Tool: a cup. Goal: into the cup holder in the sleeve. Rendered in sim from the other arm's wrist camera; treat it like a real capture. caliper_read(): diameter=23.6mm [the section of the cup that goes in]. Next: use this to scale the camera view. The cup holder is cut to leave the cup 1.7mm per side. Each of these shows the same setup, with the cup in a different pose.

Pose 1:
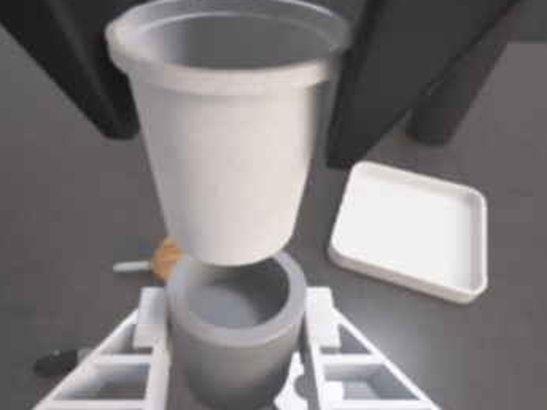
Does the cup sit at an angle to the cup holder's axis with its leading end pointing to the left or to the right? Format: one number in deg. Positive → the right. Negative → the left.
-1
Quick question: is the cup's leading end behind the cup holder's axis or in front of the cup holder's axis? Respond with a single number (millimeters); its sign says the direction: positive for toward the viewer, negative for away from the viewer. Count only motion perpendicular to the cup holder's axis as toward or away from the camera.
6
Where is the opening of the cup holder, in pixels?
(236, 283)

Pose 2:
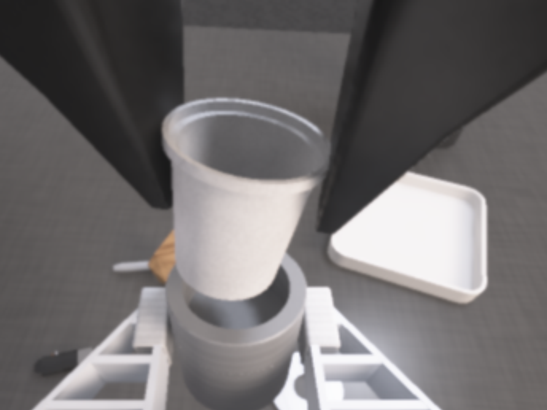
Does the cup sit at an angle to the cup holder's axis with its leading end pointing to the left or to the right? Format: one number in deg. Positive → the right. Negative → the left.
-8
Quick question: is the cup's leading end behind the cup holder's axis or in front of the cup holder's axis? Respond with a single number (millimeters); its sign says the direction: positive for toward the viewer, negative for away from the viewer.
-1
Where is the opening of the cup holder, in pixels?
(236, 283)

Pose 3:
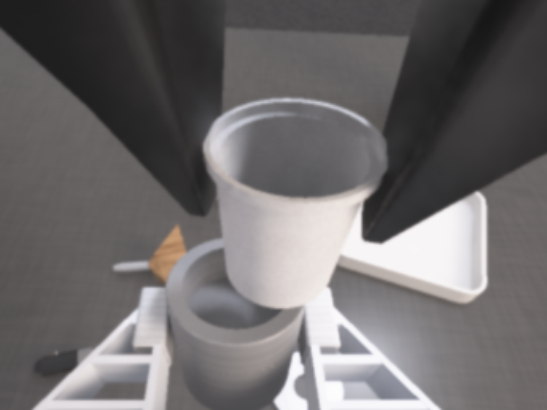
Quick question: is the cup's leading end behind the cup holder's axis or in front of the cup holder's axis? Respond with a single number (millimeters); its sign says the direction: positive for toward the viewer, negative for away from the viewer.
1
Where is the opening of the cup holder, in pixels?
(236, 283)

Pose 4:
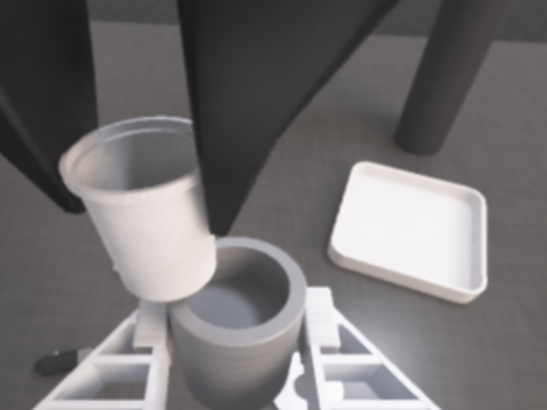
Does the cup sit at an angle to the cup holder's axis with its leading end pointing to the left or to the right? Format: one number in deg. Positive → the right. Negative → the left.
3
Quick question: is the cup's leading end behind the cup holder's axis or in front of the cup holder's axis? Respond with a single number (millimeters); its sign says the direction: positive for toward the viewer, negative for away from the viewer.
-6
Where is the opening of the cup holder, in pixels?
(236, 283)

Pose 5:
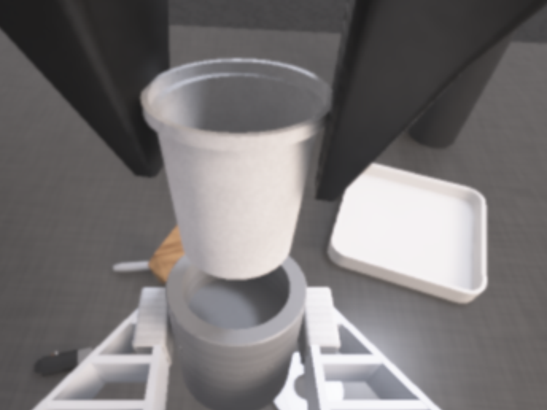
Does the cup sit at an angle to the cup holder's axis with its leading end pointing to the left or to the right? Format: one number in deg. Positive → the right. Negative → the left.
0
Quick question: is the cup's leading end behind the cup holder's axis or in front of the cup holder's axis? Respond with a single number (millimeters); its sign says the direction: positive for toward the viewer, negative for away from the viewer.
0
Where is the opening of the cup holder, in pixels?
(236, 283)

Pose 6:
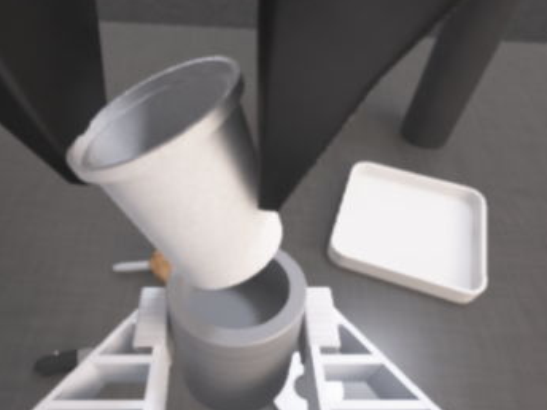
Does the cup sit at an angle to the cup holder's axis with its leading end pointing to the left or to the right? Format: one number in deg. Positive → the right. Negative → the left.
22
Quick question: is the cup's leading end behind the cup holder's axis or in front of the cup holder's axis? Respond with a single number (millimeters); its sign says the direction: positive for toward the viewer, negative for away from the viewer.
2
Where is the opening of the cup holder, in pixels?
(236, 283)

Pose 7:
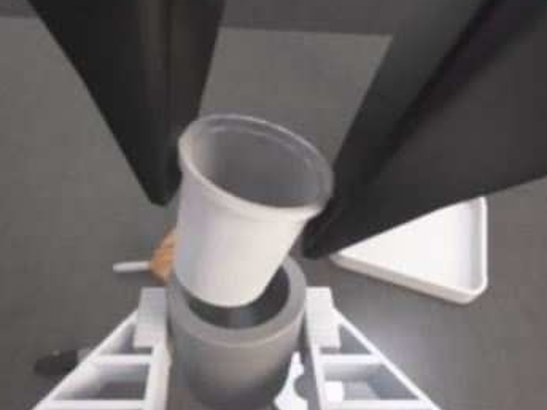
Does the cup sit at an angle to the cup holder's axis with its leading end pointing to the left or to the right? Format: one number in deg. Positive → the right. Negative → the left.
-14
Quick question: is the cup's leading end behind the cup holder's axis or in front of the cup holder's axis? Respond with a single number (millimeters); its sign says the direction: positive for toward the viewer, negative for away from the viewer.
-3
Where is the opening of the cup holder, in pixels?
(236, 283)

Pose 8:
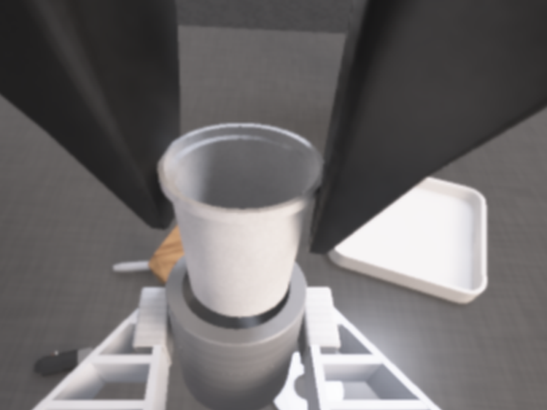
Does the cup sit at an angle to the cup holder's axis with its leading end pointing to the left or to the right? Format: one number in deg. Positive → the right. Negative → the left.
0
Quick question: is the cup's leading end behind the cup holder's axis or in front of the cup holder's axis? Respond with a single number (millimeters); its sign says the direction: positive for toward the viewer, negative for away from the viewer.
0
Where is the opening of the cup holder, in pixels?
(236, 283)
